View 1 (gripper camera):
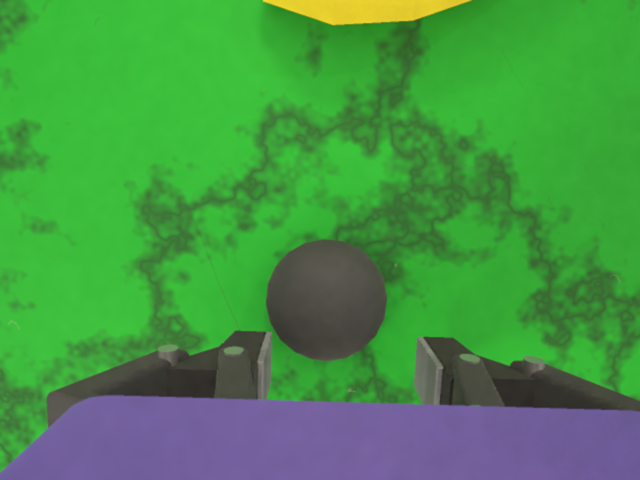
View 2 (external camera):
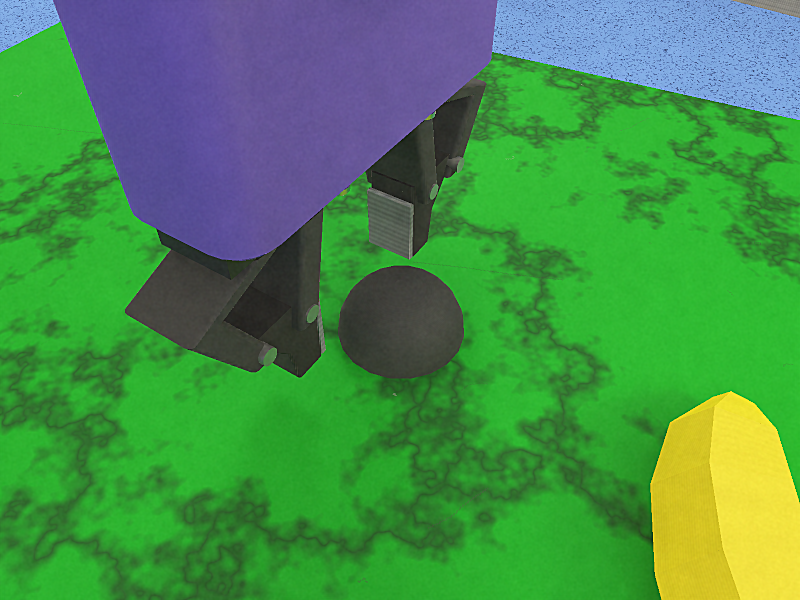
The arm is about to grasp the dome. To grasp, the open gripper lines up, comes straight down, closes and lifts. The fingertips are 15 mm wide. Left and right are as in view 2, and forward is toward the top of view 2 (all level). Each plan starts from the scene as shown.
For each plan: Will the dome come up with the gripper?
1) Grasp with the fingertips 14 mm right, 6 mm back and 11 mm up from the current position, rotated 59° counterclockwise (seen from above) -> No.
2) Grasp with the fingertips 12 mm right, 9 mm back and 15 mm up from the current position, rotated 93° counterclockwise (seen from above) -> No.
